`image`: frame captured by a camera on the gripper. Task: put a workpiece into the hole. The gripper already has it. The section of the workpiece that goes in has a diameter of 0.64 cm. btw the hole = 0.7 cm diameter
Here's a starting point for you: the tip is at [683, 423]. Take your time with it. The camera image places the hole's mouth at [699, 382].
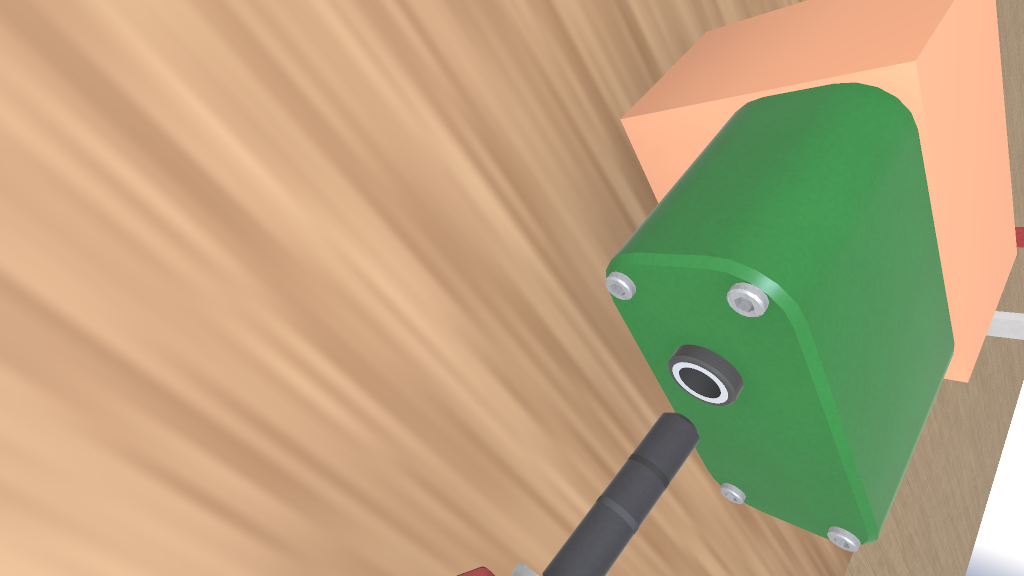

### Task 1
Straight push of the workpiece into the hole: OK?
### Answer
Not yet. Tilt the workpiece's back end 3 degrees right, pivoting on its tip. Shift the workpiece 1.2 mm left and 0.8 mm farther from the camera. Then guide it straight in.

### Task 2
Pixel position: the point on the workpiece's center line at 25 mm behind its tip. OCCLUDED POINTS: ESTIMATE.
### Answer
[580, 564]

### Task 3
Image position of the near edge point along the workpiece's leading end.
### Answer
[686, 417]

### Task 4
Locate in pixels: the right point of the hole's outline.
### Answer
[720, 395]

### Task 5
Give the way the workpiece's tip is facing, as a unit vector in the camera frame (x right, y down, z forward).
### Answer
[0.66, -0.64, 0.39]

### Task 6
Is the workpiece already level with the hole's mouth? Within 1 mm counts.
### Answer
no

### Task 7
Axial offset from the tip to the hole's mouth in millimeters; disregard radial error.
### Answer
7.6 mm

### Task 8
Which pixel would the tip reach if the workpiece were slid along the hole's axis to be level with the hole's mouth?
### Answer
[707, 385]
